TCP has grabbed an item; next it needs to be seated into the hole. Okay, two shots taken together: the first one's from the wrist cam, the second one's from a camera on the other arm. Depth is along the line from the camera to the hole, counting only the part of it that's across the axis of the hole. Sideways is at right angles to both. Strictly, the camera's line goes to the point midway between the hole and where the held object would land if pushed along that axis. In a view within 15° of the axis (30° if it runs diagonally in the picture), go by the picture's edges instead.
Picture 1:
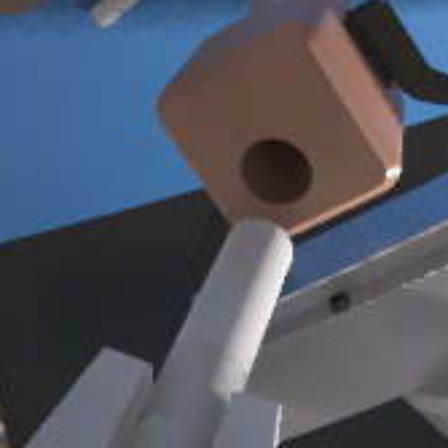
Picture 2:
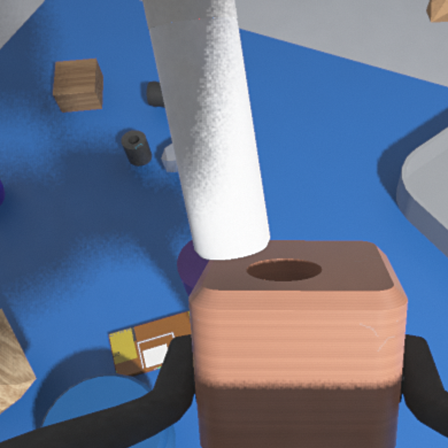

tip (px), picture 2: (233, 248)

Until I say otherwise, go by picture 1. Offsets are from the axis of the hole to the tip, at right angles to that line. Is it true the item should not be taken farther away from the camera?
Yes

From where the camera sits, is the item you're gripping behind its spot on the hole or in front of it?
Behind
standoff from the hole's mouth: 0.6 cm
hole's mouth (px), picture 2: (284, 269)
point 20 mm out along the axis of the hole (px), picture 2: (283, 147)
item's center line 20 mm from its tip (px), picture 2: (208, 110)
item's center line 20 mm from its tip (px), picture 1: (228, 318)
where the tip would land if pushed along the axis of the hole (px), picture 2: (235, 284)
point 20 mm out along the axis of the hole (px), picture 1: (253, 233)

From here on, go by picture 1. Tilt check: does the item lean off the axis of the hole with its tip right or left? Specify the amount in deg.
4° right

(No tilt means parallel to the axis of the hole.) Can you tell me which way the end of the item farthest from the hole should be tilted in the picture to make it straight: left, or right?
Right

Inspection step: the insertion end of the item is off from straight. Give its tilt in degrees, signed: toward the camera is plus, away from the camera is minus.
6°

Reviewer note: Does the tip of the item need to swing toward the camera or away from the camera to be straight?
The tip needs to swing 6° away from the camera.
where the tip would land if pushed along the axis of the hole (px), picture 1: (268, 224)
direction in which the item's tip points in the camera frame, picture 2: [0.13, 0.91, 0.38]
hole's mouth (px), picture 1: (275, 172)
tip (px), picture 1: (262, 242)
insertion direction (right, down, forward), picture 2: [0.00, 0.93, 0.37]
